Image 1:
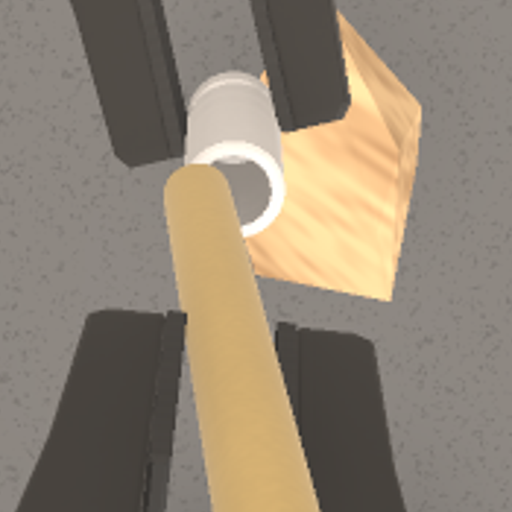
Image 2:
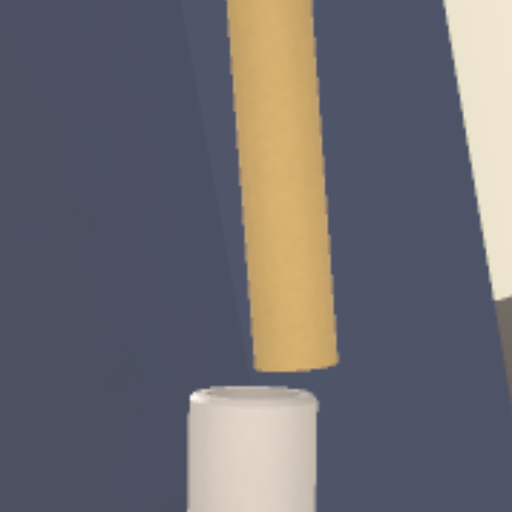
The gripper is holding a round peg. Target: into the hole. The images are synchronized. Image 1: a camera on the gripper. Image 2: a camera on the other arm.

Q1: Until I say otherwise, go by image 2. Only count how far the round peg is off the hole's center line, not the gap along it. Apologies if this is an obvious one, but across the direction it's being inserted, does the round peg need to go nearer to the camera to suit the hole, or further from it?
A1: further
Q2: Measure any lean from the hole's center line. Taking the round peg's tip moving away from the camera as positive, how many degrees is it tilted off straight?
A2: 2°
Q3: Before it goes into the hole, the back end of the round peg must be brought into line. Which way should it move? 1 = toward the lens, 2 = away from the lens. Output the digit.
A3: 2
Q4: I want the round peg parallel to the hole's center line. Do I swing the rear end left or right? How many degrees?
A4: 5° right
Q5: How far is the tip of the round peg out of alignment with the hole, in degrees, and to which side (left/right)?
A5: 5 degrees, right
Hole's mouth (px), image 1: (233, 191)
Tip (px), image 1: (196, 195)
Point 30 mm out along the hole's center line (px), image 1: (234, 329)
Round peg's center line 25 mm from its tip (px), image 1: (218, 292)
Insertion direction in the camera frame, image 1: [-0.05, -0.24, 0.97]
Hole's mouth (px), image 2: (253, 393)
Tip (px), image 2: (296, 365)
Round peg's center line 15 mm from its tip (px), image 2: (280, 155)
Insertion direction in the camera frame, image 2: [-0.02, 1.00, 0.06]
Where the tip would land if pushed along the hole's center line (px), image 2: (295, 396)
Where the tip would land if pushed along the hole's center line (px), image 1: (197, 186)
